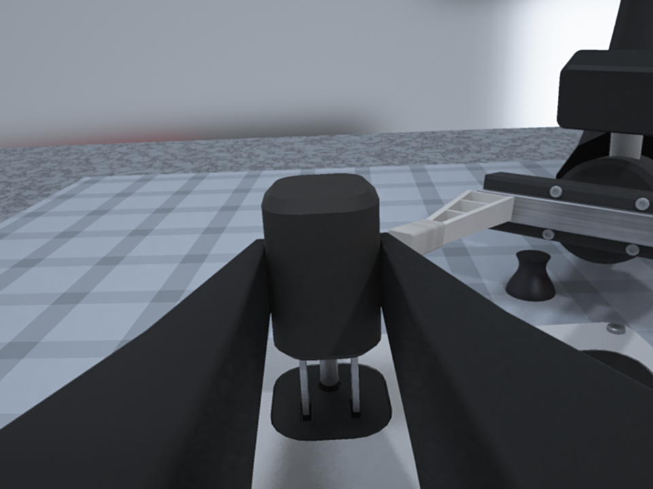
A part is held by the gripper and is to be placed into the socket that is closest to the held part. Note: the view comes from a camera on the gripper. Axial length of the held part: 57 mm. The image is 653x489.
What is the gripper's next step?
It's lined up and straight, so slide it straight in.
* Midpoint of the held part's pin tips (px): (330, 394)
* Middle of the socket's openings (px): (330, 397)
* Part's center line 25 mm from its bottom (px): (325, 310)
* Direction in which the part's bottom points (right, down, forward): [0.05, 0.94, 0.35]
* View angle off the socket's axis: 55 deg
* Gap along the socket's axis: 1.2 mm
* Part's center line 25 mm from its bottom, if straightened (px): (325, 310)
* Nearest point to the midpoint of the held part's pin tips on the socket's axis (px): (330, 393)
